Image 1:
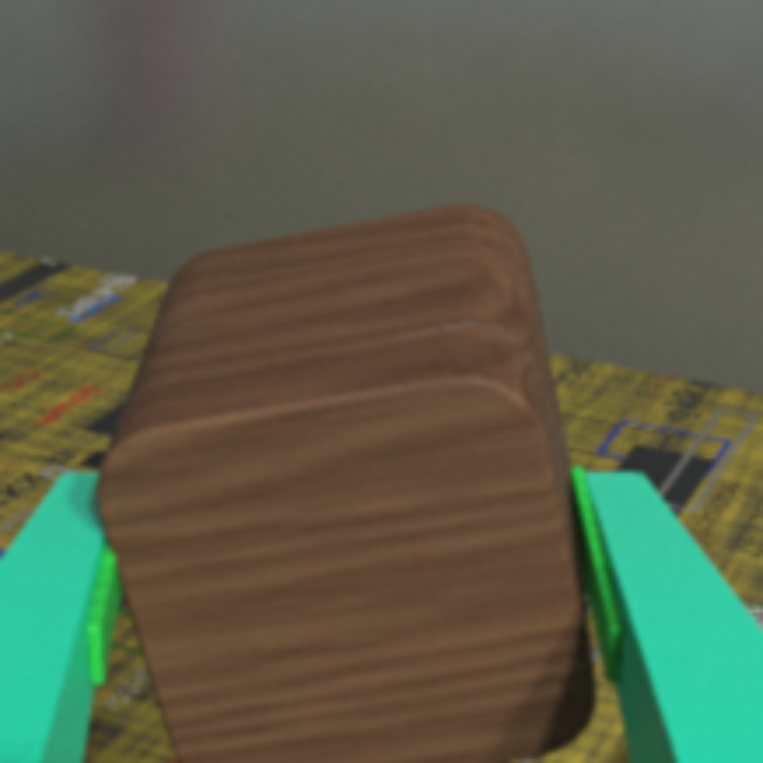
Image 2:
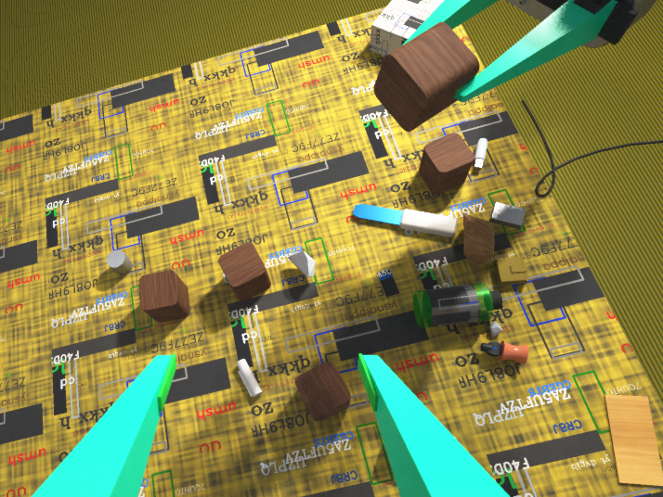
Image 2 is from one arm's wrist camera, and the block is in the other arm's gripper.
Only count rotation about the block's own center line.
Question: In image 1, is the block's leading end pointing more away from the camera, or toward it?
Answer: away

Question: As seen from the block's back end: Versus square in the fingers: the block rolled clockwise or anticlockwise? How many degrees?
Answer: 13° anticlockwise

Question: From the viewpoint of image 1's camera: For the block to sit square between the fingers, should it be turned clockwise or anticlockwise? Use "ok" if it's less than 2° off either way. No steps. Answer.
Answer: clockwise
